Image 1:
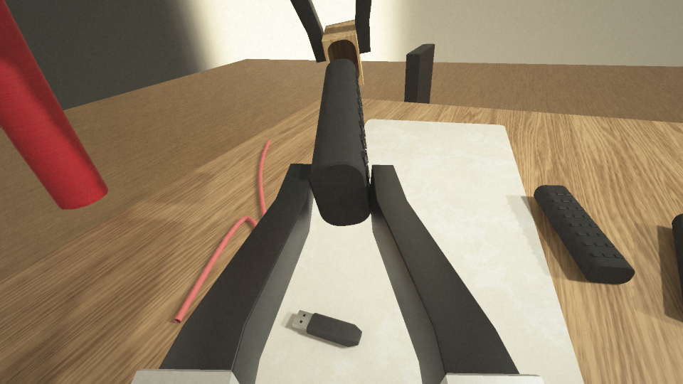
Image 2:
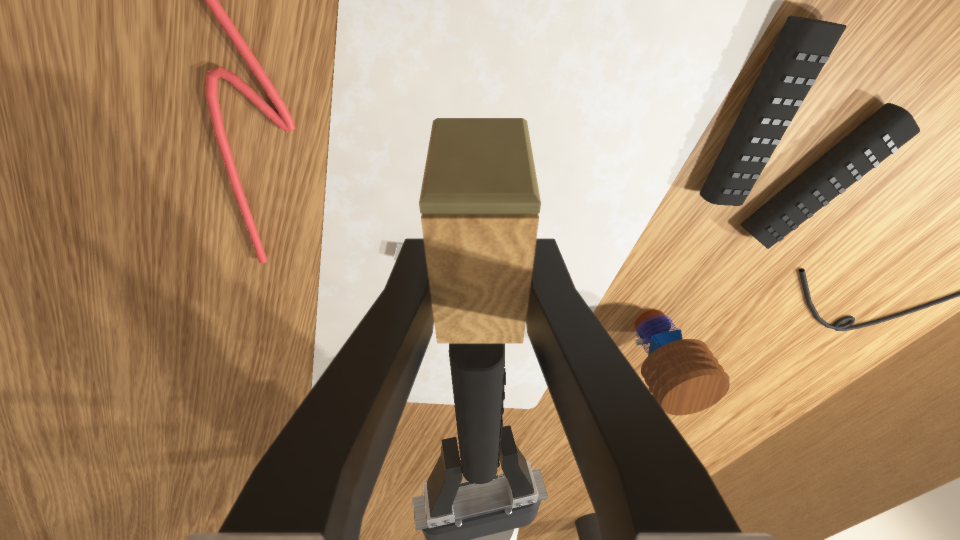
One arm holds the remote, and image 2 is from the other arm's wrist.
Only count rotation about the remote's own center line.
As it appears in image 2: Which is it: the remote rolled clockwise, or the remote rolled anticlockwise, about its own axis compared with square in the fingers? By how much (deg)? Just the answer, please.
Clockwise, 11.9 deg
